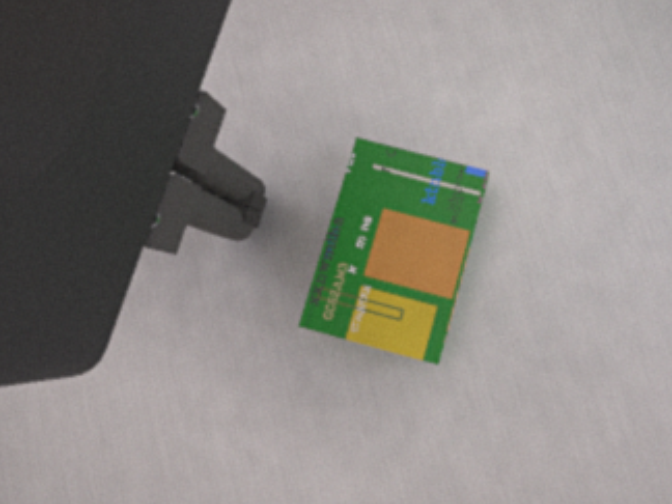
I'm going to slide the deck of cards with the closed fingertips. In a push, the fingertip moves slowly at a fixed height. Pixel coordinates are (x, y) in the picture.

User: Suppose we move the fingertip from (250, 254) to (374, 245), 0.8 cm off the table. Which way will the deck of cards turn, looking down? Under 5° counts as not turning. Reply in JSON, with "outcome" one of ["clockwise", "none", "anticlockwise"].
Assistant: {"outcome": "none"}
